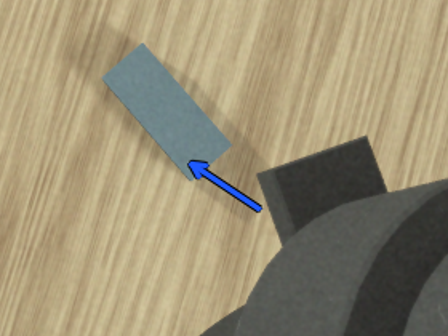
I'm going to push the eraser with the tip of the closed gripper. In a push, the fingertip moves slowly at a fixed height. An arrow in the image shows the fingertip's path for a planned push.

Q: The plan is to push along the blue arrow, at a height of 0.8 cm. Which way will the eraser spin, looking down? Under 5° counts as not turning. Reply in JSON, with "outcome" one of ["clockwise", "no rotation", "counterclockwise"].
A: {"outcome": "clockwise"}

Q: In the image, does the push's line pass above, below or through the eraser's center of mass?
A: Below it

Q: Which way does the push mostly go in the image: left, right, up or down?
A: left
